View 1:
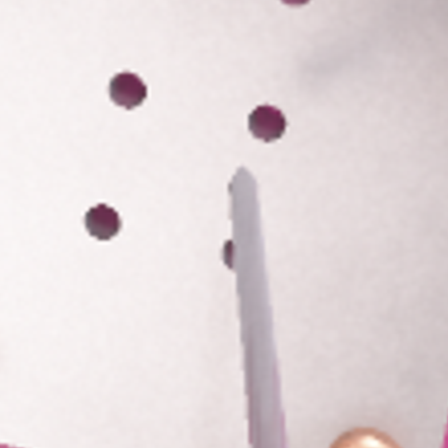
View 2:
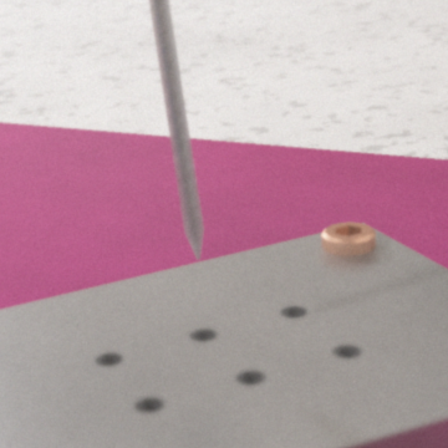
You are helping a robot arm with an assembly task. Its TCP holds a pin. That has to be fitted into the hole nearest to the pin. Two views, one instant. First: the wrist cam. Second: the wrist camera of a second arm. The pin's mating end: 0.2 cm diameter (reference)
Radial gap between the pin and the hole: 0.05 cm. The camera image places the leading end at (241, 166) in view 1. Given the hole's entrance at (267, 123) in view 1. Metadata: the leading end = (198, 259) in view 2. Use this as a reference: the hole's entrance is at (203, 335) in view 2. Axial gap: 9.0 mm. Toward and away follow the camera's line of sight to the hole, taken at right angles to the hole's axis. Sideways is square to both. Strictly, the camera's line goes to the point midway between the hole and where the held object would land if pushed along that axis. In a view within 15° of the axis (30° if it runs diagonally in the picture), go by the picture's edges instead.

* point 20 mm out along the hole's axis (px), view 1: (206, 229)
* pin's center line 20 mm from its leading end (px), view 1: (255, 312)
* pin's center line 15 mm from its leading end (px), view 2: (177, 118)
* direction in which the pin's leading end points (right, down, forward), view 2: [0.16, 0.98, 0.11]
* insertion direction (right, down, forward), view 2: [0.11, 0.92, 0.37]
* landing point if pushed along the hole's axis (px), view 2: (203, 335)
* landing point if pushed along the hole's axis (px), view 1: (266, 123)
